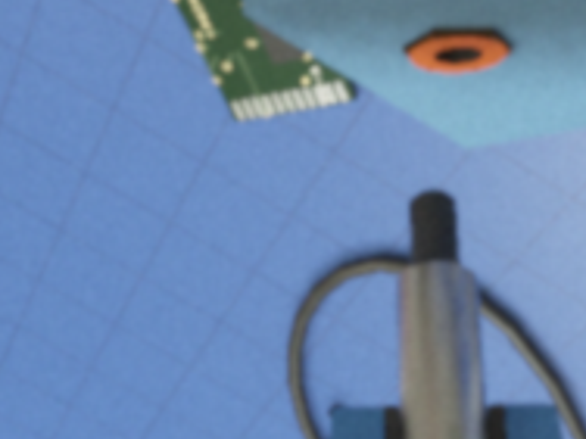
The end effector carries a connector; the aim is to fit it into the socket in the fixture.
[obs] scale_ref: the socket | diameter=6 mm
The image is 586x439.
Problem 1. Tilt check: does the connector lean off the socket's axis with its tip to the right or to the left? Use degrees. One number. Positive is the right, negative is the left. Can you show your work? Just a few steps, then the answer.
Tip at (432, 198)
20 mm back along its center line: (440, 357)
If it were straight, that would be at (438, 374)
The difference has a component of 2.9 px to the right
At about 9.31 px/mm, that's 2.9 / 9.31 = 0.3 mm
Its back end leans asin(0.3 / 20) = 1° that way, so its tip points to the left
So: -1

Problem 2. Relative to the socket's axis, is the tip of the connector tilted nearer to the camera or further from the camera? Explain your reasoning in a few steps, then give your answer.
If it were straight, the connector would be seen about 76° from end-on
It's seen about 57° from end-on
Its back end leans 76 - 57 = 19° nearer to the camera, so its tip points further from the camera
So: Further

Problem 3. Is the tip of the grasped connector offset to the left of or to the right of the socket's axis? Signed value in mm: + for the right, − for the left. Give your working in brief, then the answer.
Tip at (432, 198), socket at (458, 55)
Gap along the axis ≈ 17.4 mm
Pushed straight in, it lands at (426, 53)
Its miss has a component of 31.3 px to the left
Scale that way ≈ 8.56 px/mm
Offset = 31.3 / 8.56 = 3.7 mm
So: -3.7
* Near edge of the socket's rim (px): (458, 46)
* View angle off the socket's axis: 69°
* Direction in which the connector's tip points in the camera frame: [-0.02, -0.86, 0.51]
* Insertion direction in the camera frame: [-0.03, -0.98, 0.20]
